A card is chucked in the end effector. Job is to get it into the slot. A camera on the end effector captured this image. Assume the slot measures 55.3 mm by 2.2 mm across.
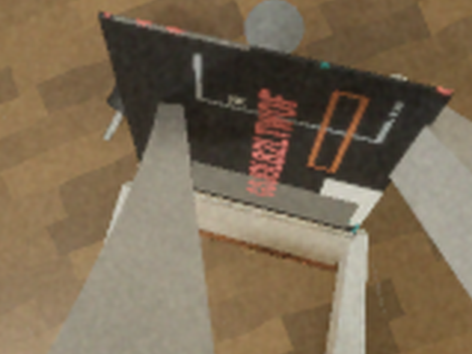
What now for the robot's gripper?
Move the card 0.7 mm left and 1.7 mm farther from the camera. Then guide it straight in.

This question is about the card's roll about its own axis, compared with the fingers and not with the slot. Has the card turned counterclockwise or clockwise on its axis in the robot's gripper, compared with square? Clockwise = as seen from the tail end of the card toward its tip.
Clockwise

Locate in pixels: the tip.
(246, 203)

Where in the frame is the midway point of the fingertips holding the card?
(280, 125)

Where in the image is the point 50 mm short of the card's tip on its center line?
(256, 134)

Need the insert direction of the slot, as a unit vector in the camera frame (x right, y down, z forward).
[0.06, 0.43, 0.90]

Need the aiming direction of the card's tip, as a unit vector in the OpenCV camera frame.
[0.06, 0.43, 0.90]

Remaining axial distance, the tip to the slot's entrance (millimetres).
Unclear from this far: about 0 to 19 mm. A closer look would settle it.

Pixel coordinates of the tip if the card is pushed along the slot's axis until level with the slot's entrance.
(245, 207)

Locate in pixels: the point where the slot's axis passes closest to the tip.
(244, 196)
